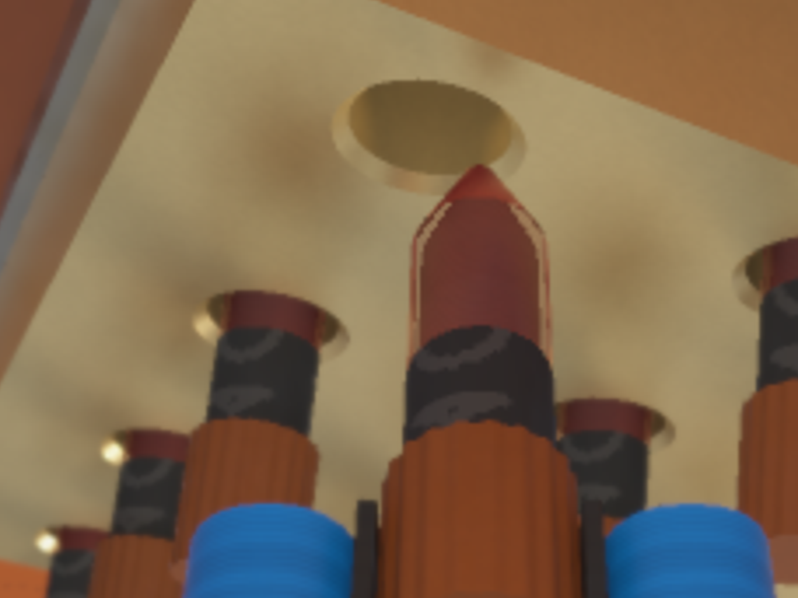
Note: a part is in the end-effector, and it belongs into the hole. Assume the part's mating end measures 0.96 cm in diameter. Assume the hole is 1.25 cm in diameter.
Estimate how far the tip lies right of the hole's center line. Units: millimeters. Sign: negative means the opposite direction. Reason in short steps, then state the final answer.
Tip at [479, 178], hole at [428, 140]
Gap along the axis ≈ 4.5 mm
Pushed straight in, it lands at [485, 126]
Its miss has a component of 54.3 px right
Scale that way ≈ 13.4 px/mm
Offset = 54.3 / 13.4 = 4.1 mm
Answer: 4.1

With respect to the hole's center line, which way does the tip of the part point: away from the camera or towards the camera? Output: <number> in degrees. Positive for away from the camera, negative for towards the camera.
22

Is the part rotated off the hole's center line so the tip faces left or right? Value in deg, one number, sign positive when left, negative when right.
3

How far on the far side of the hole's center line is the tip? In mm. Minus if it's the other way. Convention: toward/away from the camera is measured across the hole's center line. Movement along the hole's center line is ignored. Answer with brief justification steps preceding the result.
Tip at [479, 178], hole at [428, 140]
Gap along the axis ≈ 4.5 mm
Pushed straight in, it lands at [485, 126]
Its miss has a component of 21.6 px towards the camera
Scale that way ≈ 7.85 px/mm
Offset = 21.6 / 7.85 = 2.8 mm
Answer: -2.8

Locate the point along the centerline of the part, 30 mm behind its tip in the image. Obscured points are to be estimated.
[479, 472]

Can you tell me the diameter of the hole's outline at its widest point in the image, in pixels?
165 px

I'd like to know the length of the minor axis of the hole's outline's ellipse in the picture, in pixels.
96 px

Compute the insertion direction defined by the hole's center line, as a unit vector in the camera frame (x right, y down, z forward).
[0.09, -0.95, 0.29]

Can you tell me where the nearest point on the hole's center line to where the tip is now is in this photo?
[422, 192]

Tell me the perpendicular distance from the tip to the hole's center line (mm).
4.9 mm
